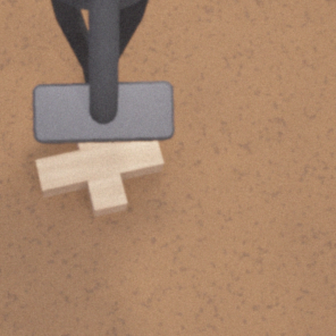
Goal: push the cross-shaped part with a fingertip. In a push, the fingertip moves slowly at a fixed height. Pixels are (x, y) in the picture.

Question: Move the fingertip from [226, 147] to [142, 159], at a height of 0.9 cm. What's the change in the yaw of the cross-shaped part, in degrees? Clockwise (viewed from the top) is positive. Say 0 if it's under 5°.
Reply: 0
